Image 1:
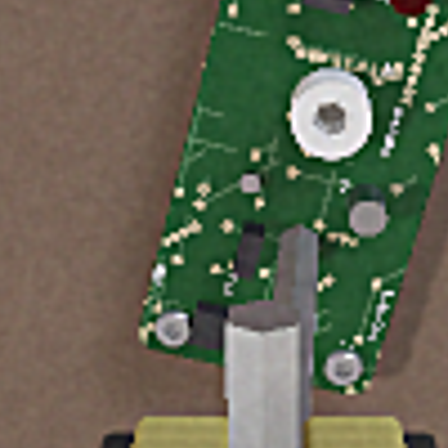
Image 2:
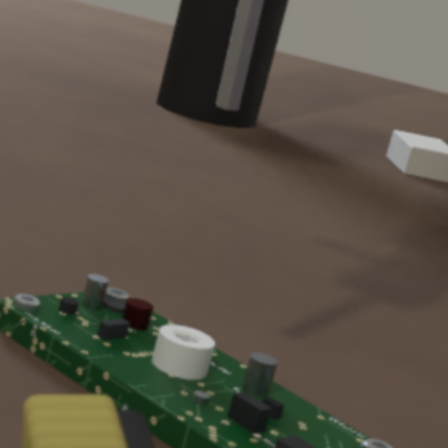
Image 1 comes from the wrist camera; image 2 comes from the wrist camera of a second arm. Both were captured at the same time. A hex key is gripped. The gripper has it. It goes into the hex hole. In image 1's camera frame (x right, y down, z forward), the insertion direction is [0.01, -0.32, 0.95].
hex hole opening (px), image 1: (331, 120)
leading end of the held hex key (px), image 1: (299, 243)
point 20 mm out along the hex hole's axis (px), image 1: (335, 165)
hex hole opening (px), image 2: (187, 336)
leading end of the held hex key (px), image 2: (226, 107)
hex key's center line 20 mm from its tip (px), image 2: (247, 15)
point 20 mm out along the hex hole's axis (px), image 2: (208, 252)
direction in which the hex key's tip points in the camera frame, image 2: [-0.16, 0.95, 0.27]
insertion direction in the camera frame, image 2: [-0.19, 0.95, 0.25]
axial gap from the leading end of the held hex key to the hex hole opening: 53.0 mm
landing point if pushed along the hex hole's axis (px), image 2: (168, 337)
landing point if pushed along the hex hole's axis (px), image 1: (296, 110)

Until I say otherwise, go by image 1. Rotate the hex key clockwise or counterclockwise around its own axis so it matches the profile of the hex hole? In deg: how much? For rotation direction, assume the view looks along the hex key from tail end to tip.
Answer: Hard to tell from this view: probably between 35° clockwise and 5° clockwise. I'd look again from closer, or from another side.

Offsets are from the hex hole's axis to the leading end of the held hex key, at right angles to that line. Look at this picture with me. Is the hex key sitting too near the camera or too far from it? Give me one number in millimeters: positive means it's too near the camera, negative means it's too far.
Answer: +2.1 mm

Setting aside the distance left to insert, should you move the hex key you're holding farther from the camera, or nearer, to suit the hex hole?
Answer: Farther

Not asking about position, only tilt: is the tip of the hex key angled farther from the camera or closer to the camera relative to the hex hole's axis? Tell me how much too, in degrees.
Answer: farther, 1°

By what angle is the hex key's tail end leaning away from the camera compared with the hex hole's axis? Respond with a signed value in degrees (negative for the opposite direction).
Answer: -1

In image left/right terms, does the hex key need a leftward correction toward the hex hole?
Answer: No

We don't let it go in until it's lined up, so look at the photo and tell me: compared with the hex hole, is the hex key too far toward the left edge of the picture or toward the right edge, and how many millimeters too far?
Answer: Toward the left edge, 5.4 mm

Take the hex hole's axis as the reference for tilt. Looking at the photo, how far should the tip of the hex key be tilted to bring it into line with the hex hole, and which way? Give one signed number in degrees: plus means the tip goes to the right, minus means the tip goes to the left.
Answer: -2°

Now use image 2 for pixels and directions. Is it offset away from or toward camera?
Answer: Toward

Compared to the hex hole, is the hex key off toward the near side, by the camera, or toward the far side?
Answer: Toward the near side, 4.2 mm.
